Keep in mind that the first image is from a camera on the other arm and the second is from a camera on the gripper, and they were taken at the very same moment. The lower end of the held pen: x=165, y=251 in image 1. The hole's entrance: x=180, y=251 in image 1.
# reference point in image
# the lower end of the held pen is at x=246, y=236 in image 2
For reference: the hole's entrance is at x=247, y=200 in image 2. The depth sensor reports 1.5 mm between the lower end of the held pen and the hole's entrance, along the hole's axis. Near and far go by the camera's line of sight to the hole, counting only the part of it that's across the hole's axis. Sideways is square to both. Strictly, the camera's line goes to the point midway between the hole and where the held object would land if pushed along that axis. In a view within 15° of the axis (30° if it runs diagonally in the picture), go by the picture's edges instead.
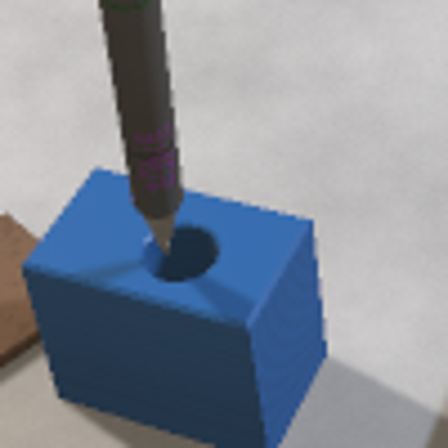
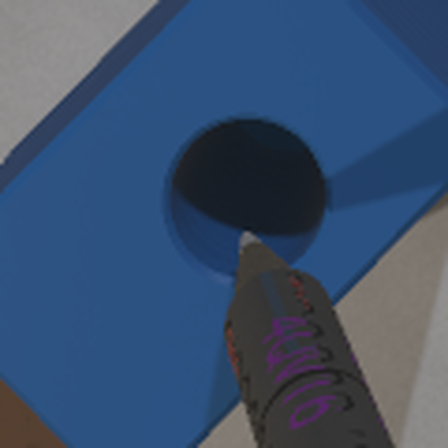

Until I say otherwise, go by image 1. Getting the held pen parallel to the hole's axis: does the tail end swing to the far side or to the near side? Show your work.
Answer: Leading end at x=165, y=251
50 mm back along its center line: x=145, y=113
If it were straight, that would be at x=128, y=63
The difference has a component of 45.1 px to the near side
At about 3.38 px/mm, that's 45.1 / 3.38 = 13.3 mm
Its tail end leans asin(13.3 / 50) = 15° that way, so its leading end points to the far side
Final answer: far side

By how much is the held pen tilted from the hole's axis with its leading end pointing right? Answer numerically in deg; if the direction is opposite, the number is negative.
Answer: -2

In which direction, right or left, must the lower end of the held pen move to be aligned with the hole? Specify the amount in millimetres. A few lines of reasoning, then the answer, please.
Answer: Leading end at x=165, y=251, hole at x=180, y=251
Gap along the axis ≈ 1.5 mm
Pushed straight in, it lands at x=166, y=256
Its miss has a component of 14.3 px left
Scale that way ≈ 4.83 px/mm
Offset = 14.3 / 4.83 = 3.0 mm
Final answer: right, 3.0 mm

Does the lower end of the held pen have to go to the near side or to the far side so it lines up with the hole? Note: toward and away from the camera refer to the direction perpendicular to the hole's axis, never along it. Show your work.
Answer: Image 1: leading end at x=165, y=251, hole at x=180, y=251
Image 2: leading end at x=246, y=236, hole at x=247, y=200
Let g be the gap along the axis, d the offset away from image 1's camera, and s the offset to the right in image 1
s ≈ -3.0 mm
In image 1 it looks 0.5 mm out along the axis: 0.71 g + 0.7 d = 0.5
In image 2 it looks 1.3 mm across the axis (right is positive): -0.98 d - 0.19 s = 1.3
Solving: g = 1.4 mm, d = -0.7 mm
Final answer: far side
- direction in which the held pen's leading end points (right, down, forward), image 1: [0.02, 0.58, 0.81]
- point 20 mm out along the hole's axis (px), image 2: x=218, y=275
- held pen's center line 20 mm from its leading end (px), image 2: x=276, y=316
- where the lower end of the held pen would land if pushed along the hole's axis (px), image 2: x=248, y=231
